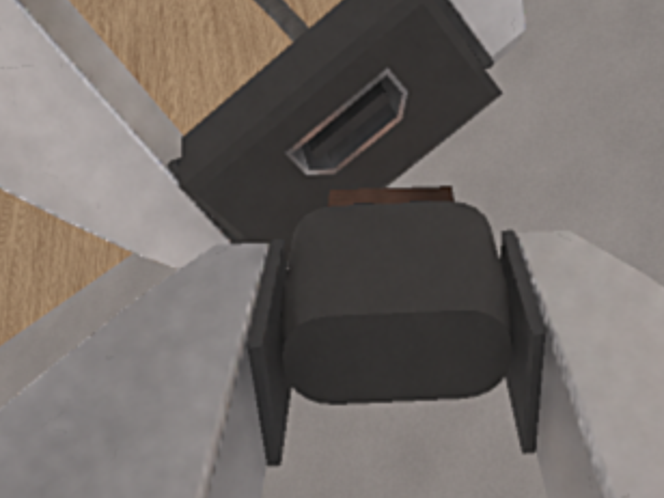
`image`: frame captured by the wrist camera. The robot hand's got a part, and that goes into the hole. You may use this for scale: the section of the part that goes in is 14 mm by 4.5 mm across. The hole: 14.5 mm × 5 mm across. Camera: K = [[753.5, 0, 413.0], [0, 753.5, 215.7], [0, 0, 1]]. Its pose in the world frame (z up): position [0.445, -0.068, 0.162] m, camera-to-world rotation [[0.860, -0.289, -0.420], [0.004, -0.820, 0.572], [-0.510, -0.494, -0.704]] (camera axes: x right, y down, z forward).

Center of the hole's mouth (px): [352, 128]
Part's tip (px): [391, 204]
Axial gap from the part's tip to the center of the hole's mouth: 6 mm
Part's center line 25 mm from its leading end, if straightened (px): [452, 339]
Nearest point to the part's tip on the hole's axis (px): [361, 151]
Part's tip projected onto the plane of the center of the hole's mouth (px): [380, 179]
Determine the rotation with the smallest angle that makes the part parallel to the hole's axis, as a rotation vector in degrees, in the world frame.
[6, 5, 8]
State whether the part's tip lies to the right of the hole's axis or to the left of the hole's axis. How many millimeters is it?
Right, 1 mm
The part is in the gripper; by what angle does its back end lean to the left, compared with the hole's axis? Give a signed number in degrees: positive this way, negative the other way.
10.2
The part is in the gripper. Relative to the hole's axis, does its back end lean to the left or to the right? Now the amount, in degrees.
Left, 10.2°
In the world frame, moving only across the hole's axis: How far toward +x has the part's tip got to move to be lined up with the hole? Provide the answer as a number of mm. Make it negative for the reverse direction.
1
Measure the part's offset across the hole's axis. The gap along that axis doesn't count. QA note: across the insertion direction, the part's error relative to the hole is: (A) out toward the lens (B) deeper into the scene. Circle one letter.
B
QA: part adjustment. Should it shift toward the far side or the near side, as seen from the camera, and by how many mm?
Near side, 8 mm
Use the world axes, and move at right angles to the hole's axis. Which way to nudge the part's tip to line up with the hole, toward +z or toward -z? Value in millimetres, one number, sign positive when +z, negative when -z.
7
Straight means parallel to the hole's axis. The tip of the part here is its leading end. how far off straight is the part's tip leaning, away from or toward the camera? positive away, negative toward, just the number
+5.1°
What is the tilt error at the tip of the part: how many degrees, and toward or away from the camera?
5.1° away from the camera
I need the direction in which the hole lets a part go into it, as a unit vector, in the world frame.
[-0.41, 0.88, -0.22]
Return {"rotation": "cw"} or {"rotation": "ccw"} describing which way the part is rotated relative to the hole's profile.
{"rotation": "cw"}
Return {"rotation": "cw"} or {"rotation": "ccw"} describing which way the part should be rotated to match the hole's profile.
{"rotation": "ccw"}
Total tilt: 11.4°
